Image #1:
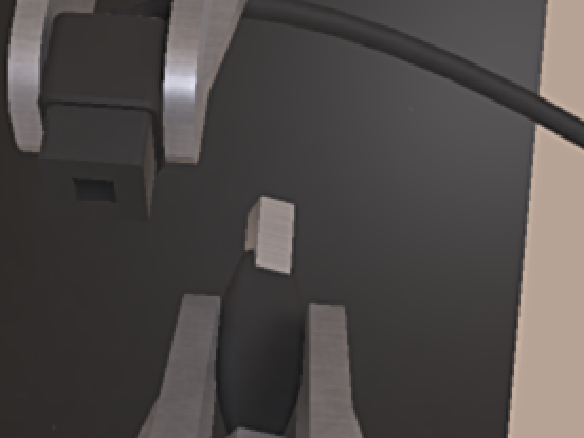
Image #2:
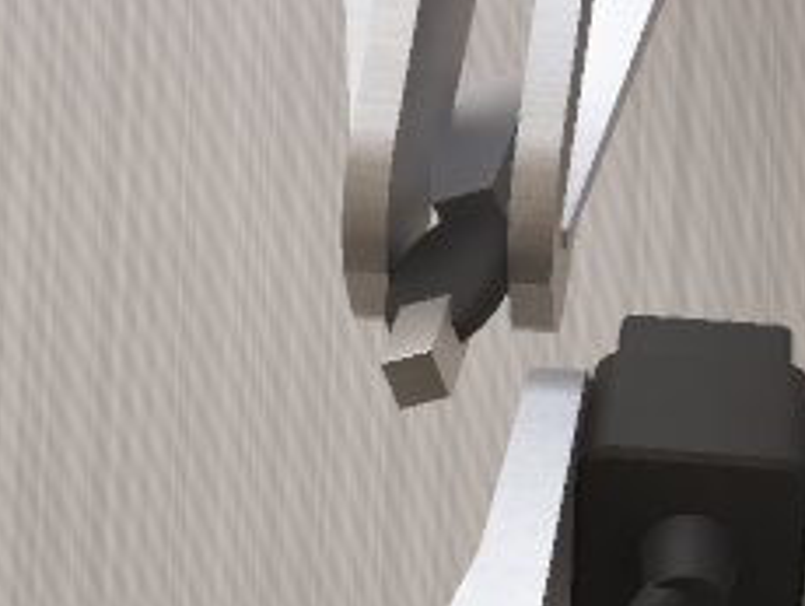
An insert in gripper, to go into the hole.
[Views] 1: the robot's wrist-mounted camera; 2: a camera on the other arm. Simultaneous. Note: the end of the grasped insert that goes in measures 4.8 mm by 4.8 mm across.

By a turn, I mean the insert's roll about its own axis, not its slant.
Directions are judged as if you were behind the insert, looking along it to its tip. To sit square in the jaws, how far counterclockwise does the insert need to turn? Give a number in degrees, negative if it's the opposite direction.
20
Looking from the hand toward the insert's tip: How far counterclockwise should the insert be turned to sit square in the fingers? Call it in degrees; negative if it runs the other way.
20
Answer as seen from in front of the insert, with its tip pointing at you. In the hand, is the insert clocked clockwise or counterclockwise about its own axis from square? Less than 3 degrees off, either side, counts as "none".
Counterclockwise
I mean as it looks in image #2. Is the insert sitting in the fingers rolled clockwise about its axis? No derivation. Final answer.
No
